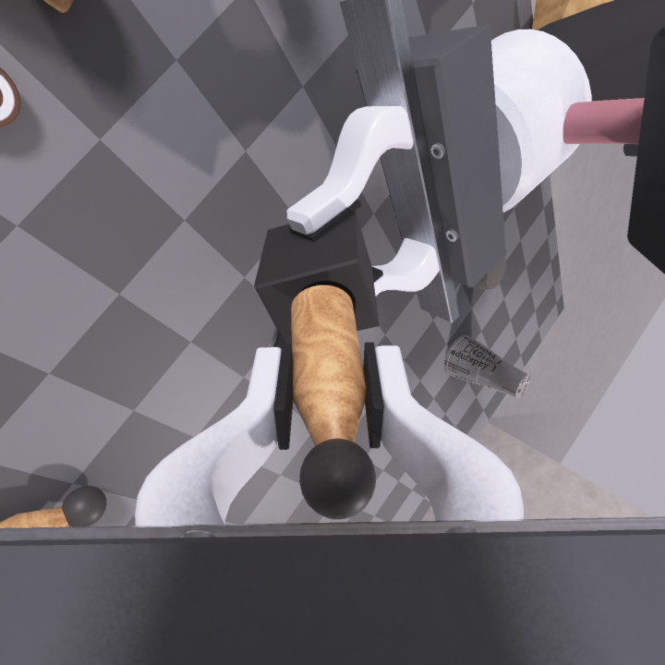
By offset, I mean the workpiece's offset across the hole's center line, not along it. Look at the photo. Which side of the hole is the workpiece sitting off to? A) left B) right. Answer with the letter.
A

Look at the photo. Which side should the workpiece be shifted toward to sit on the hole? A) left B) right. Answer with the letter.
B

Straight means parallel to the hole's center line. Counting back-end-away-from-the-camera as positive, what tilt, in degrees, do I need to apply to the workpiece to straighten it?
-6 degrees

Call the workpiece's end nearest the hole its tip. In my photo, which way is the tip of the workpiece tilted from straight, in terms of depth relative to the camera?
Toward the camera

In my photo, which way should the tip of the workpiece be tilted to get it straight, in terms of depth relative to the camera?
Away from the camera

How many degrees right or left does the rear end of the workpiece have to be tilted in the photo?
5° left.

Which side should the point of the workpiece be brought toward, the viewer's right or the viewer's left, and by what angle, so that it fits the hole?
The viewer's right, 5°

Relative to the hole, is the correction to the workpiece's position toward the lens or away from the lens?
Away from the lens

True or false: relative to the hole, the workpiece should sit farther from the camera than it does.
True

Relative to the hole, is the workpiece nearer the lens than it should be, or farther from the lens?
Nearer
